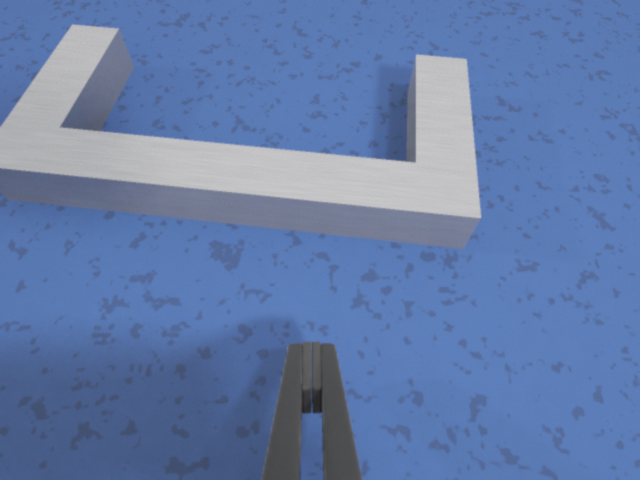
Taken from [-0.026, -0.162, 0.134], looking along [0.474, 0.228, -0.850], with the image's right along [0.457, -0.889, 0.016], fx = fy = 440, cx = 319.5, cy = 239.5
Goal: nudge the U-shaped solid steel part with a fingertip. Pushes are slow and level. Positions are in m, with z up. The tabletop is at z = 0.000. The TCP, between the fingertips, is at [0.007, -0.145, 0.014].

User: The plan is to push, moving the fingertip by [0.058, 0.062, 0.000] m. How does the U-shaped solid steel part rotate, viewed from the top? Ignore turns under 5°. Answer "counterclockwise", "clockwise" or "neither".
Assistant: neither
